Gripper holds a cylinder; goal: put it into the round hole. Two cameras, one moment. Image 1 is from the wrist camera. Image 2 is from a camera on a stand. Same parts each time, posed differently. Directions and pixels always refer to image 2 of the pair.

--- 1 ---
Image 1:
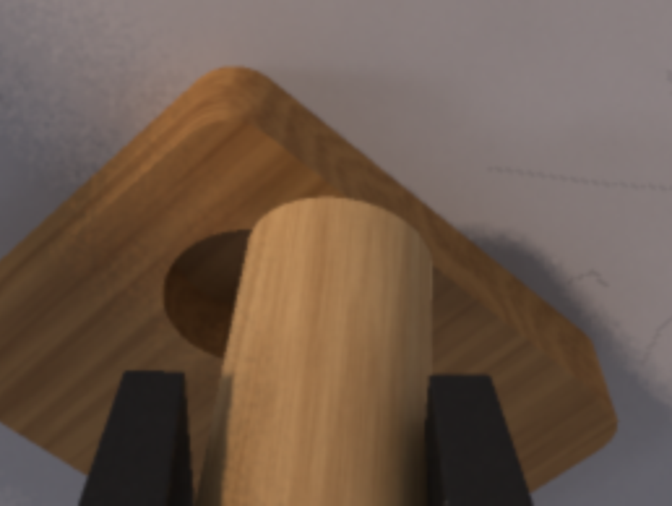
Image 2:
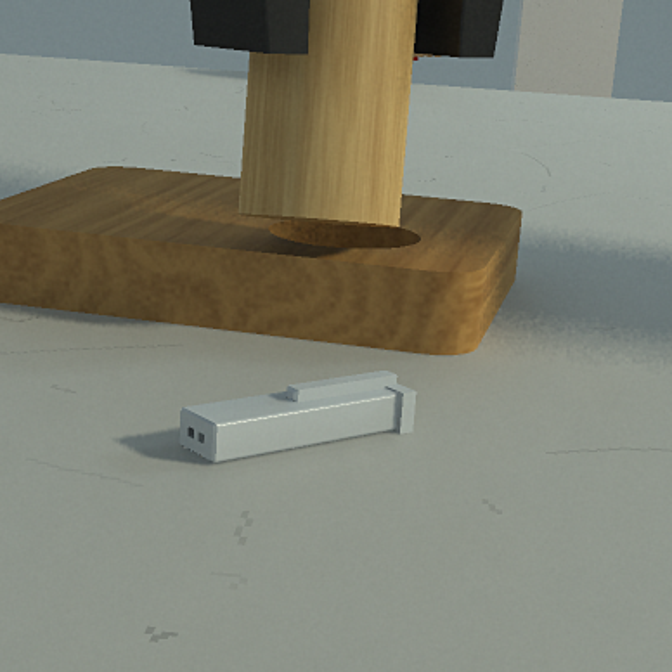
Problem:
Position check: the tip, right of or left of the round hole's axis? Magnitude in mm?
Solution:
Left, 4 mm
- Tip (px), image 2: (318, 220)
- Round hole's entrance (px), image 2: (344, 233)

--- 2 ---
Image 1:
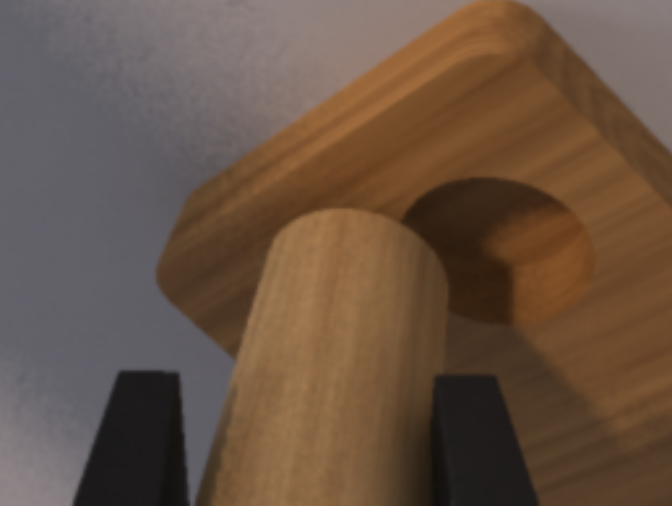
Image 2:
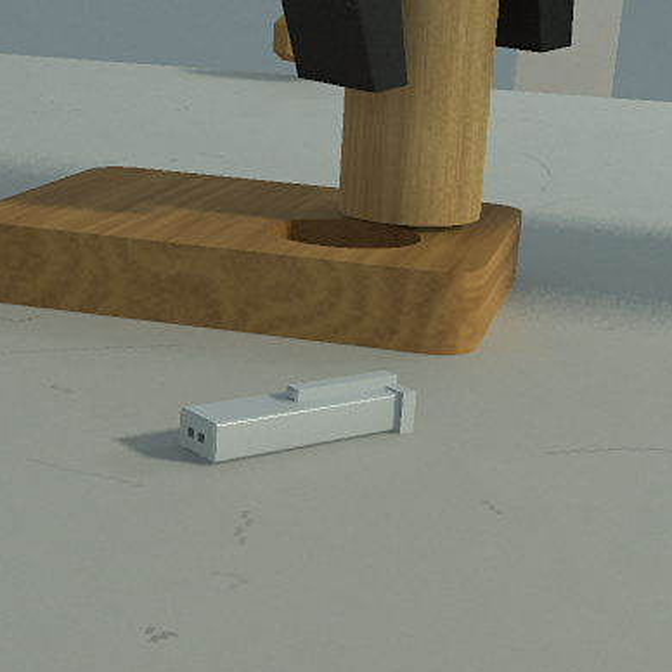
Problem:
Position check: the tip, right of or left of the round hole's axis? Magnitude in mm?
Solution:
Right, 10 mm
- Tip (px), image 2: (408, 211)
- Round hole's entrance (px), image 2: (344, 233)

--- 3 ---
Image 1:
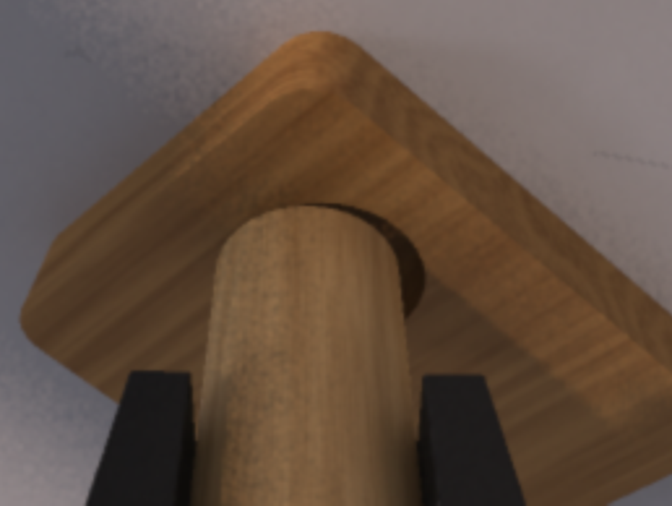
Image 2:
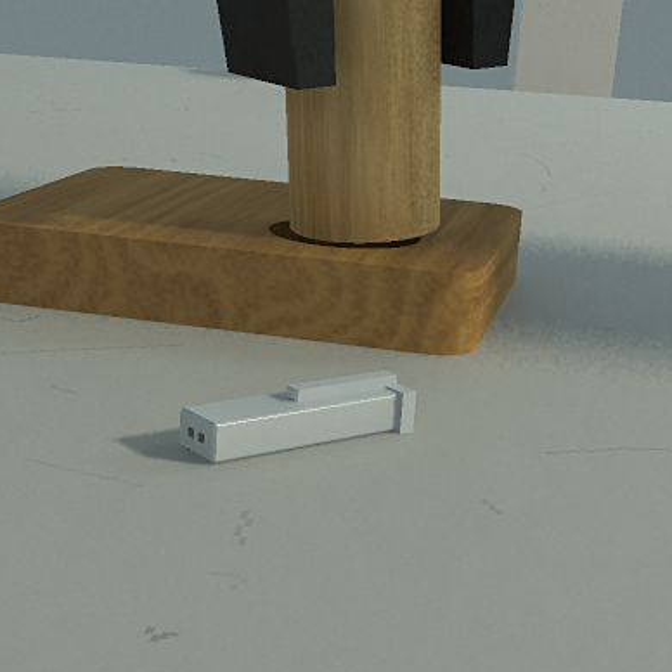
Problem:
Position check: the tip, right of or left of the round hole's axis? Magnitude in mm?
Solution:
Right, 3 mm
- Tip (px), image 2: (365, 224)
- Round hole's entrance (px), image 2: (344, 233)

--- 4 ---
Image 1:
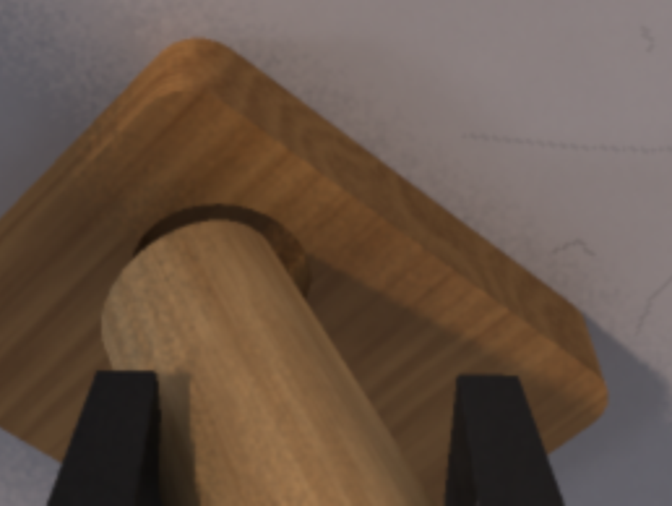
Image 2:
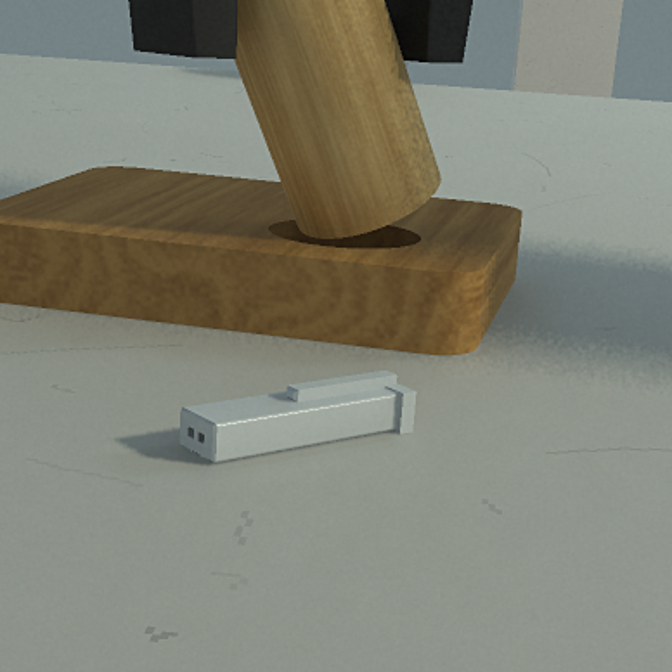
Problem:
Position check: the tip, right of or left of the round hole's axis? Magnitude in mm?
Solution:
Right, 3 mm
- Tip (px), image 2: (368, 199)
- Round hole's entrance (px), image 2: (344, 233)

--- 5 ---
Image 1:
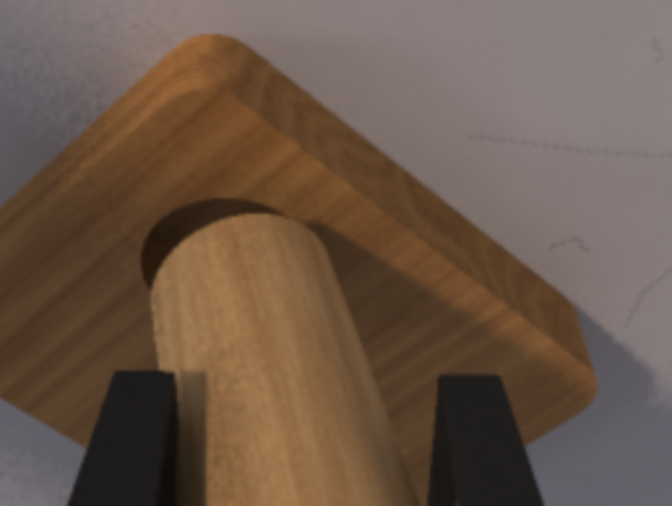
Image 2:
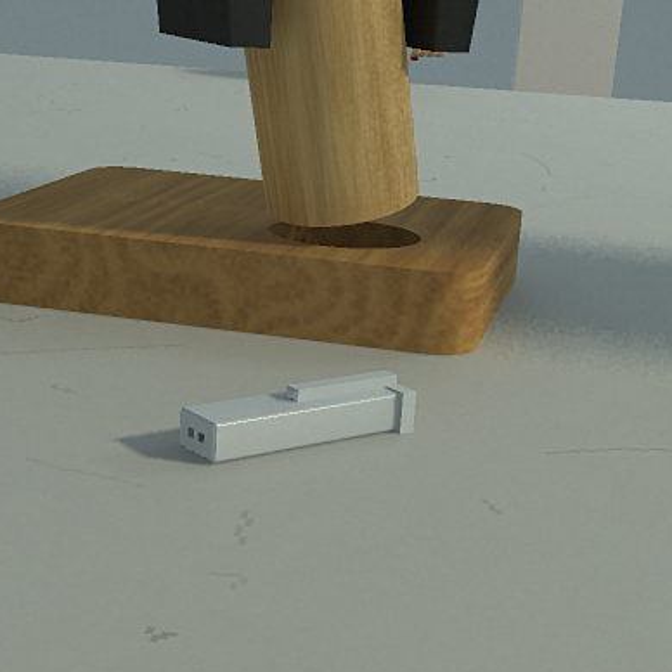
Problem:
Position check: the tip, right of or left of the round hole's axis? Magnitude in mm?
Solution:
Left, 1 mm
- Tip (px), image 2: (342, 198)
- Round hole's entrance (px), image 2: (344, 233)
